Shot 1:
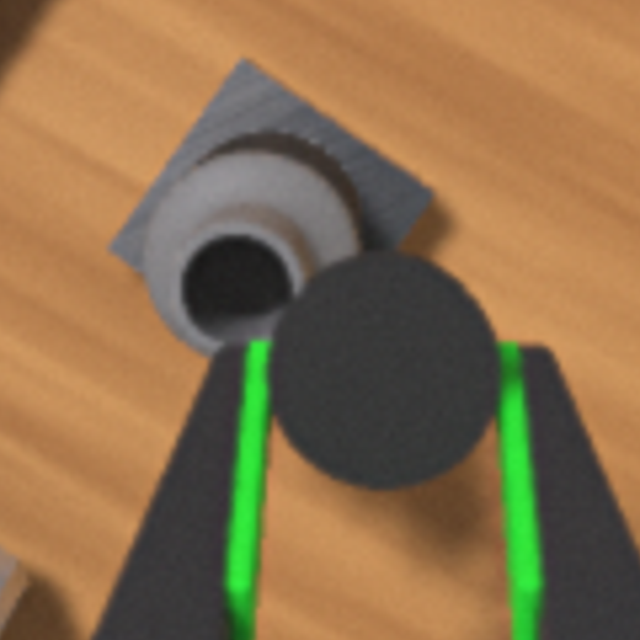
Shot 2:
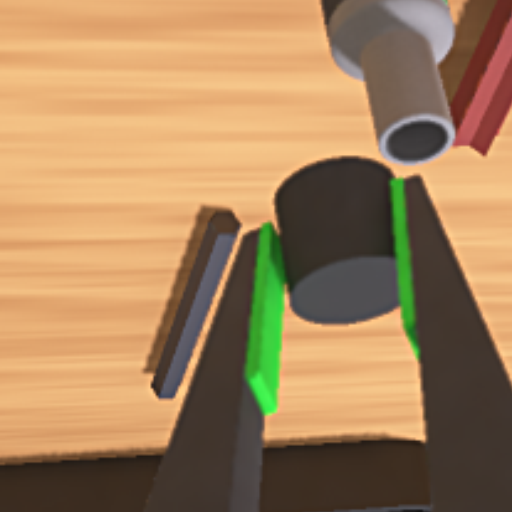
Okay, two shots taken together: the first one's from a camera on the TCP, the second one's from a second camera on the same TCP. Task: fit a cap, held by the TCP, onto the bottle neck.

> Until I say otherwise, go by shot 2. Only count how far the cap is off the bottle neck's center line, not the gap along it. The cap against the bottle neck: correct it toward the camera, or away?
away

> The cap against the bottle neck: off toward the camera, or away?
toward the camera

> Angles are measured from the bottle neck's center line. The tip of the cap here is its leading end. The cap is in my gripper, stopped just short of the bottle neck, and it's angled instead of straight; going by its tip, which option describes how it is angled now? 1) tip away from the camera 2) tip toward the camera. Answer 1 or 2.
2

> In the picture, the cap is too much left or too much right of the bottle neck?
Too much left
